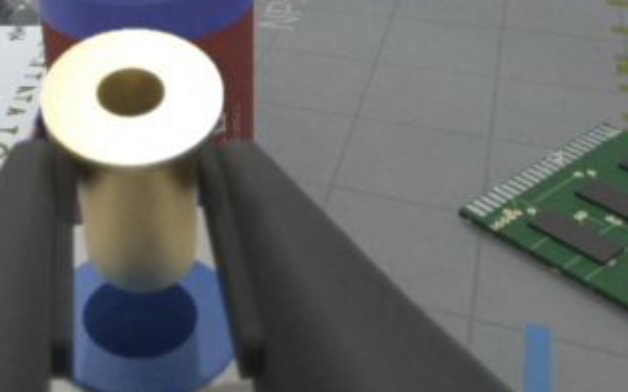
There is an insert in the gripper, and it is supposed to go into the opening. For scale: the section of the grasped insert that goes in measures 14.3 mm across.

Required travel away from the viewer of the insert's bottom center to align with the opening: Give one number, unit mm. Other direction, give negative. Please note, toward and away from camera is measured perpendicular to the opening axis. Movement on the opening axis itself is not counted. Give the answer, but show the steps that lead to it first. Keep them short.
Bottom at [141, 242], opening at [139, 313]
Gap along the axis ≈ 11.8 mm
Pushed straight in, it lands at [146, 311]
Its miss has a component of 1.7 px away from the viewer
Scale that way ≈ 5.46 px/mm
Offset = 1.7 / 5.46 = 0.3 mm
Final answer: -0.3
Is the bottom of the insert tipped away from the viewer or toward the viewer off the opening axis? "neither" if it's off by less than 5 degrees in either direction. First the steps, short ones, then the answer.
If it were straight, the insert would be seen about 50° from end-on
It's seen about 33° from end-on
Its rear end leans 50 - 33 = 17° toward the viewer, so its bottom points away from the viewer
Final answer: Away
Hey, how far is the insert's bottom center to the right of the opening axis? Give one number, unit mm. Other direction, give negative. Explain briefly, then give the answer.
Bottom at [141, 242], opening at [139, 313]
Gap along the axis ≈ 11.8 mm
Pushed straight in, it lands at [146, 311]
Its miss has a component of 6.6 px to the right
Scale that way ≈ 7.41 px/mm
Offset = 6.6 / 7.41 = 0.9 mm
Final answer: 0.9
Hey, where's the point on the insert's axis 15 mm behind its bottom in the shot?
[136, 170]
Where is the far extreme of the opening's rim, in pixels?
[136, 273]
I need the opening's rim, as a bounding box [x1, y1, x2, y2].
[82, 273, 197, 359]
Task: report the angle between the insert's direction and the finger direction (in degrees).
73 degrees
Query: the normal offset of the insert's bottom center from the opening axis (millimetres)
0.9 mm
